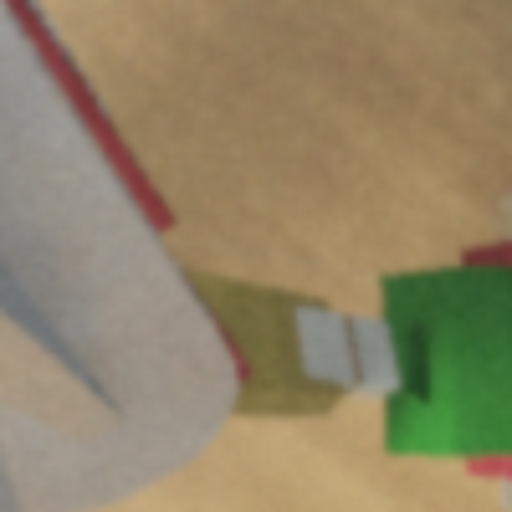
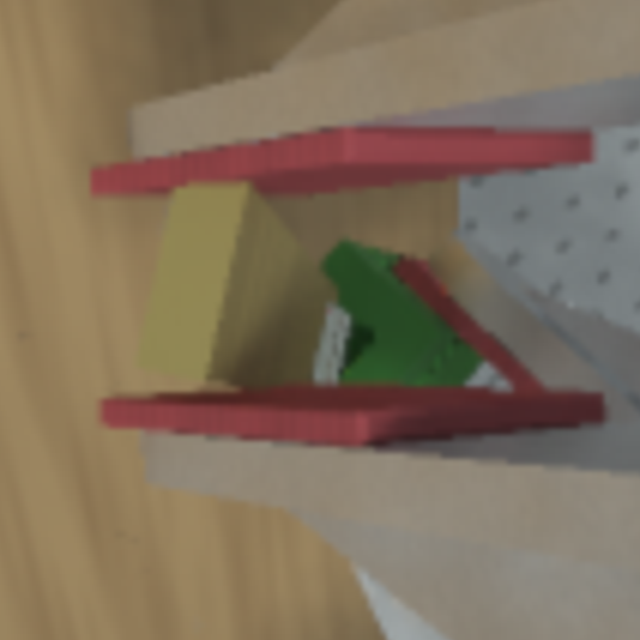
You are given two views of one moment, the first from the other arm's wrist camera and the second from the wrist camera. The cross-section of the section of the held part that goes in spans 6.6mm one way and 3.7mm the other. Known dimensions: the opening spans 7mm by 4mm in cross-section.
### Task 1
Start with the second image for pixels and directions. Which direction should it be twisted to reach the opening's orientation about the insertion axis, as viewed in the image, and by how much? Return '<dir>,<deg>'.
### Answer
clockwise,33
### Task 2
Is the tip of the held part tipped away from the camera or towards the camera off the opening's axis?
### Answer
away
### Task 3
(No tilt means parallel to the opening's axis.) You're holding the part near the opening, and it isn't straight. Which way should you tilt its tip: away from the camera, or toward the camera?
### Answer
toward
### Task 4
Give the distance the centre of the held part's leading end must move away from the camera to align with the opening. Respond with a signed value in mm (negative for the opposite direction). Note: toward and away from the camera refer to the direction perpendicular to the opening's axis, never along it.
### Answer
0
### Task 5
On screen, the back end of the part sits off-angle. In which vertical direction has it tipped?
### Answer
Up
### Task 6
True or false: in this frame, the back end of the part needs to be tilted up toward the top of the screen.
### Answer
False
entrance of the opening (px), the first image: [415, 363]
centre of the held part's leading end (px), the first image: [383, 365]
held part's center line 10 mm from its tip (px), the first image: [264, 350]
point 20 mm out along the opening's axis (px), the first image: [172, 370]
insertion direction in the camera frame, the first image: [0.82, -0.02, 0.57]
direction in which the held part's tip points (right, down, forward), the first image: [0.82, 0.11, 0.57]
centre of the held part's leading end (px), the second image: [322, 349]
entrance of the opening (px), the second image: [333, 349]
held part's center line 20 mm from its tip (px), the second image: [259, 313]
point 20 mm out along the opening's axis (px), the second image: [249, 341]
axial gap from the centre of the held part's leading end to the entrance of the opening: 3 mm
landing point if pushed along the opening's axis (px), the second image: [333, 350]
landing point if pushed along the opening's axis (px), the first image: [416, 364]
